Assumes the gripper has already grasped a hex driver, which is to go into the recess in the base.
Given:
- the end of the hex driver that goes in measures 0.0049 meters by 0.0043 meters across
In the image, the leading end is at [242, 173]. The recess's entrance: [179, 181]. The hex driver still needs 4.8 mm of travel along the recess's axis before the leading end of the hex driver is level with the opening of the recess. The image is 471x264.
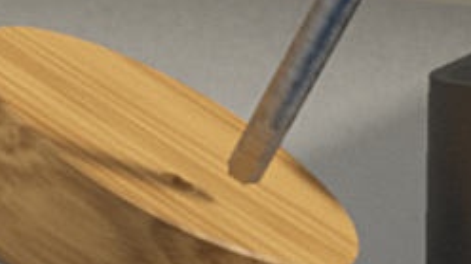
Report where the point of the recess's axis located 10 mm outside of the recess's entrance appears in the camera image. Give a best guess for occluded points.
[216, 115]

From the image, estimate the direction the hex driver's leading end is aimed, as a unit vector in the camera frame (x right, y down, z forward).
[-0.36, 0.69, 0.63]

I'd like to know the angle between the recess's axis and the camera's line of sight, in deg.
73°

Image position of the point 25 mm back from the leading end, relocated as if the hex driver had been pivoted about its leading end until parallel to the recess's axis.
[339, 5]

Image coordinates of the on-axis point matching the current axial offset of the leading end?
[197, 149]

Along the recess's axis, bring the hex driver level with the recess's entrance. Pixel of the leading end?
[224, 205]

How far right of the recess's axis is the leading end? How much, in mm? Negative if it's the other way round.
+6

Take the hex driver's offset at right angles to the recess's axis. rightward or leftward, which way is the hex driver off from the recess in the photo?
rightward

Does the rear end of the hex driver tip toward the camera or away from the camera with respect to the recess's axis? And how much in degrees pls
Toward, 20°
